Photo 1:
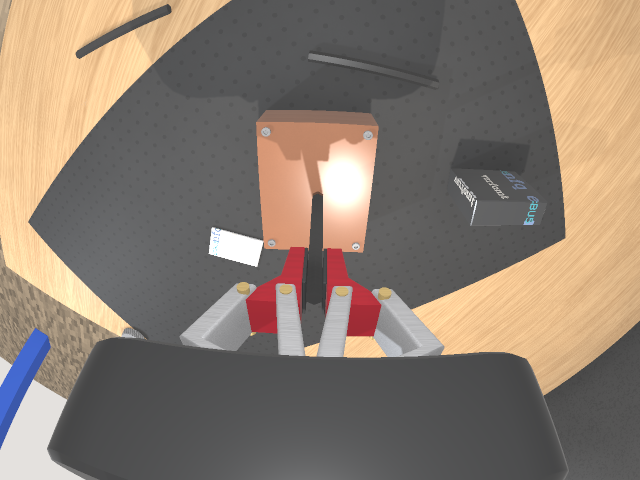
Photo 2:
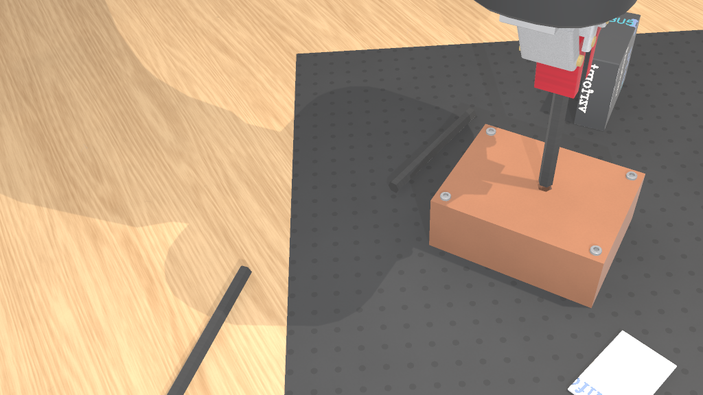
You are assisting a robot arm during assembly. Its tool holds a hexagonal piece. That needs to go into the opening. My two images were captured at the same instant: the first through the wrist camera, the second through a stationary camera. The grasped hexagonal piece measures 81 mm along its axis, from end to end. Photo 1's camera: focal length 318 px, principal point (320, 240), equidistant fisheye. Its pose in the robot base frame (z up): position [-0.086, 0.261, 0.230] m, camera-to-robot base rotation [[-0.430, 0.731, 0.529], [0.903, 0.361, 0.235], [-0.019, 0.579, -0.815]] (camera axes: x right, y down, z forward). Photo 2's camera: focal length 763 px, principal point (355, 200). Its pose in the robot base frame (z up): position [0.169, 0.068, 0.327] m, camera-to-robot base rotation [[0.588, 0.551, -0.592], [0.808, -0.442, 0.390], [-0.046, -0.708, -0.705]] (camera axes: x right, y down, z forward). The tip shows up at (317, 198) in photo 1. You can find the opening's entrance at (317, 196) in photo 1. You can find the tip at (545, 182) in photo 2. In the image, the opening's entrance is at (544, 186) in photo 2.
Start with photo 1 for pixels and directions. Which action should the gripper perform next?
It's lined up and straight, so push it straight in.

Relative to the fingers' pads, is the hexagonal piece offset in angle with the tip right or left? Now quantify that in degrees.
left, 0.5 deg

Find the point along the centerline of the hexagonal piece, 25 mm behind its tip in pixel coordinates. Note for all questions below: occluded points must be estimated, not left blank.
(316, 221)

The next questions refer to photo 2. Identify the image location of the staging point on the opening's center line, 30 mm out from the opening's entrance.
(552, 140)

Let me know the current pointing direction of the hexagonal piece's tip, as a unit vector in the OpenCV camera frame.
[0.04, 0.71, 0.70]

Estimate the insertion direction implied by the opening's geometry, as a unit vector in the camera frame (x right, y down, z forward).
[0.05, 0.71, 0.71]

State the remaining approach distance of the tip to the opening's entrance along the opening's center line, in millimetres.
2.8 mm

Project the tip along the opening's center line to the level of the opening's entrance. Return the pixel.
(544, 186)

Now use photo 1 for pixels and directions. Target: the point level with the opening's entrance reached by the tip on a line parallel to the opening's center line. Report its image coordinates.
(317, 196)
